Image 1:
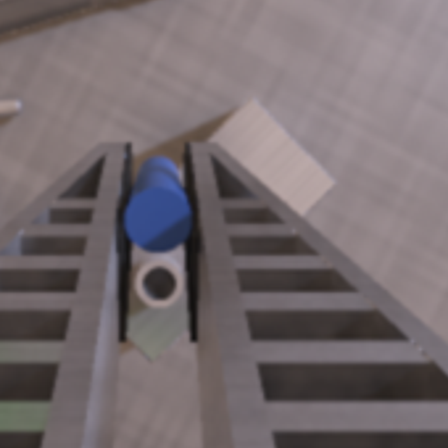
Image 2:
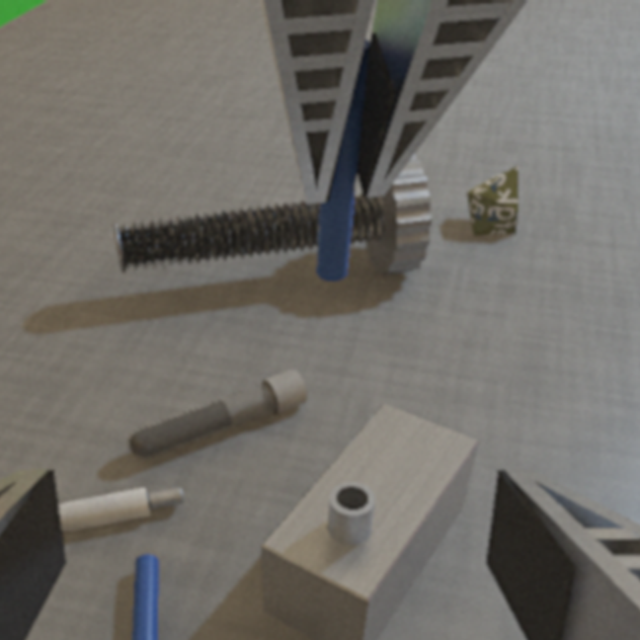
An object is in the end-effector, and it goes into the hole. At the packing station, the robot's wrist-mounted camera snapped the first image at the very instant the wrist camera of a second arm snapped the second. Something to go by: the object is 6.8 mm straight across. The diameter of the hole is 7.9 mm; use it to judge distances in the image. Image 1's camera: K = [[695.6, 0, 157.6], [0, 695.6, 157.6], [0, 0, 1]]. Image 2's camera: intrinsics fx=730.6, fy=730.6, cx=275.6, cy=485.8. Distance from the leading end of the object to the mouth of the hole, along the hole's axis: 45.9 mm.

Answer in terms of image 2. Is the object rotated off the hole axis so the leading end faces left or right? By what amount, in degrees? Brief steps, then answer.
Leading end at [331, 272]
20 mm back along its center line: [338, 185]
If it were straight, that would be at [335, 181]
The difference has a component of 2.9 px right
At about 5.09 px/mm, that's 2.9 / 5.09 = 0.6 mm
Its tail end leans asin(0.6 / 20) = 2° that way, so its leading end points left
Answer: 2° left
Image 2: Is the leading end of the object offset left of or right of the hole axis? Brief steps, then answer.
Leading end at [331, 272], hole at [352, 498]
Gap along the axis ≈ 45.9 mm
Pushed straight in, it lands at [324, 428]
Its miss has a component of 32.3 px left
Scale that way ≈ 3.99 px/mm
Offset = 32.3 / 3.99 = 8.1 mm
Answer: Left
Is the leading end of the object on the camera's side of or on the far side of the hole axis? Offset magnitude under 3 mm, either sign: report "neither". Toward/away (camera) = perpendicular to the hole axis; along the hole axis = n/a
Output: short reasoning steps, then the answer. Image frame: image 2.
Leading end at [331, 272], hole at [352, 498]
Gap along the axis ≈ 45.9 mm
Pushed straight in, it lands at [324, 428]
Its miss has a component of 67.2 px away from the camera
Scale that way ≈ 2.8 px/mm
Offset = 67.2 / 2.8 = 24.0 mm
Answer: Far side
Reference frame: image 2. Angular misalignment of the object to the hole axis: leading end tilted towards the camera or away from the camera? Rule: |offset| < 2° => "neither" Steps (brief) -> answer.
Leading end at [331, 272]
20 mm back along its center line: [338, 185]
If it were straight, that would be at [335, 181]
The difference has a component of 3.7 px towards the camera
At about 2.26 px/mm, that's 3.7 / 2.26 = 1.6 mm
Its tail end leans asin(1.6 / 20) = 5° that way, so its leading end points away from the camera
Answer: Away
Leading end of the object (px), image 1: [157, 176]
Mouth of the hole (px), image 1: [159, 283]
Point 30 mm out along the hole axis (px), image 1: [159, 309]
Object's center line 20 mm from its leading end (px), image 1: [157, 190]
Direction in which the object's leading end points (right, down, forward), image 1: [0.00, -0.07, 1.00]
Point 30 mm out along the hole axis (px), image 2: [361, 401]
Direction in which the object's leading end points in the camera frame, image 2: [-0.01, 0.62, 0.78]
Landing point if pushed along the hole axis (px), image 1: [158, 174]
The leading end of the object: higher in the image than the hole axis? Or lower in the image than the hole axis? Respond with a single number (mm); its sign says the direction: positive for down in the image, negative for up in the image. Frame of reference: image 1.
-25.3
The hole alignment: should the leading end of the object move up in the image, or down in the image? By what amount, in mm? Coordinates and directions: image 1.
25.3 mm down
